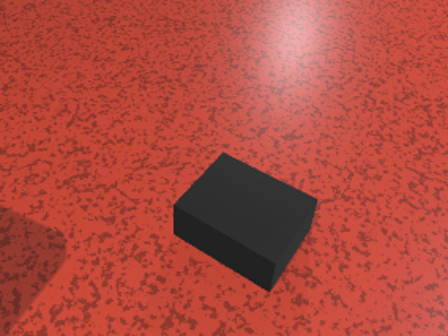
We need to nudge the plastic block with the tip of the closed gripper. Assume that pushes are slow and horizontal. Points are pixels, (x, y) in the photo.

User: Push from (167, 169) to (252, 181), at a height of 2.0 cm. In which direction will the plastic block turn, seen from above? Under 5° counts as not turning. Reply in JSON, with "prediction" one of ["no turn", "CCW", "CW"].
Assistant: {"prediction": "CW"}

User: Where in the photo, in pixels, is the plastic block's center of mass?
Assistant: (244, 217)

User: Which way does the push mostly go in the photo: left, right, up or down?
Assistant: right
